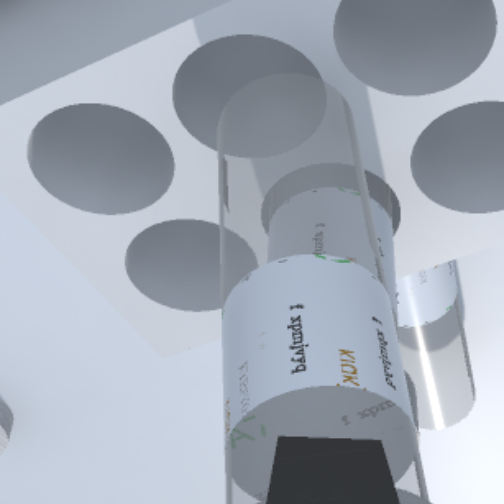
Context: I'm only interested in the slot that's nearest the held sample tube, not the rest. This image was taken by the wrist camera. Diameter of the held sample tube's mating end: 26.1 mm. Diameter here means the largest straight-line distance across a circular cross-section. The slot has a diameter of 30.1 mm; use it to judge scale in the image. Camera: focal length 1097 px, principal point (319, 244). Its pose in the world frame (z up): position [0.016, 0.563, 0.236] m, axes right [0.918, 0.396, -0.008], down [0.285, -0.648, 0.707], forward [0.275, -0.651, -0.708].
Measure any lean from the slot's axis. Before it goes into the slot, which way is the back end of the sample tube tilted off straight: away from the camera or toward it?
The back end is tilted 6° toward the camera.
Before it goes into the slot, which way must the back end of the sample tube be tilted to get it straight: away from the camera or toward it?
The back end must be tilted 6° away from the camera.
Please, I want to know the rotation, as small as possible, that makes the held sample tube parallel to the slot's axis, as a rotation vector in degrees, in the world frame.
[7, -3, 0]
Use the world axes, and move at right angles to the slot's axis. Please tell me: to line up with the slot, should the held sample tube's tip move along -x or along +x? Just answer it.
-x
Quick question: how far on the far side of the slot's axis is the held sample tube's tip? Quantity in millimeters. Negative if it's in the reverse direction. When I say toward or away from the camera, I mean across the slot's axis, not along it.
0.5
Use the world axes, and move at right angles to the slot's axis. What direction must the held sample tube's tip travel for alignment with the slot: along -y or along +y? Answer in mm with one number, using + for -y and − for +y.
1.9
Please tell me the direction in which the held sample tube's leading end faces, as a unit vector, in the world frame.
[-0.05, -0.12, -0.99]
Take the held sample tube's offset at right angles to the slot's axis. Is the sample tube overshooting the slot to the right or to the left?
right
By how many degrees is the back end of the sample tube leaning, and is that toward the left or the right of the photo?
5°, toward the right.
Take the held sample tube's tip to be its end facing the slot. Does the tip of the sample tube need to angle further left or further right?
Further right
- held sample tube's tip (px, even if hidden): (286, 129)
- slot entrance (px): (249, 99)
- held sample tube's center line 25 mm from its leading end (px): (294, 210)
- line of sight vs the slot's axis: 38°
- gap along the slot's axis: 7.9 mm
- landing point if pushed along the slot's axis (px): (287, 104)
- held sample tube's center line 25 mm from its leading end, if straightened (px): (282, 220)
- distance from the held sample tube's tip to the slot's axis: 7.4 mm
